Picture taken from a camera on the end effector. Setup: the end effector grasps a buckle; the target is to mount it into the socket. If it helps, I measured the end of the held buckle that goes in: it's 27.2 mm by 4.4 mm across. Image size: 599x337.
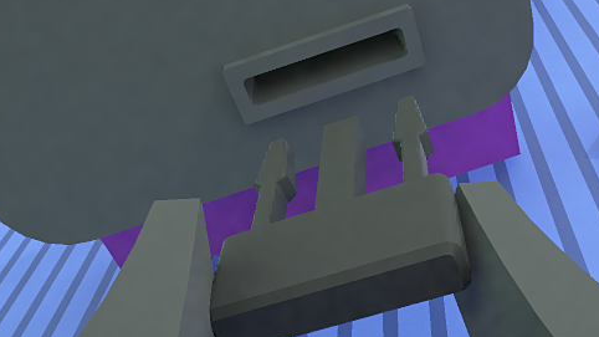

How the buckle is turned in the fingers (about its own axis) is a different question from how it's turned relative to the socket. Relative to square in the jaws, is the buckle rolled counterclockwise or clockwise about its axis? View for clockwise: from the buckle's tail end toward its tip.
counterclockwise
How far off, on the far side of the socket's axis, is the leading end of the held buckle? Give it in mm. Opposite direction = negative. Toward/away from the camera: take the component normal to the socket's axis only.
7
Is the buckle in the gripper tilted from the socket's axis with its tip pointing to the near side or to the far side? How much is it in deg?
near side, 2 degrees
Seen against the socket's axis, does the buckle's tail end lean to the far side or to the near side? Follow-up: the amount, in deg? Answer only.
far side, 2 degrees
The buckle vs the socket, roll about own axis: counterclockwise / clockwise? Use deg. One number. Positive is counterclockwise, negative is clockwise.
3
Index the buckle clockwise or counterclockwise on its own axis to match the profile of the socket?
clockwise
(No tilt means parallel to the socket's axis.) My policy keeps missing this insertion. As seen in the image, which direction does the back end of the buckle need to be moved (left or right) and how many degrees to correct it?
Right, 8 degrees
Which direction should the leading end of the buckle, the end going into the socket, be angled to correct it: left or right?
left
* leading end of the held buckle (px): [345, 131]
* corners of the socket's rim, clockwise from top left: [241, 80], [401, 26], [408, 55], [253, 107]
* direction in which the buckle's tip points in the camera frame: [-0.04, -0.65, 0.76]
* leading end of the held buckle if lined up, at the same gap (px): [332, 91]
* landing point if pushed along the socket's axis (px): [338, 105]
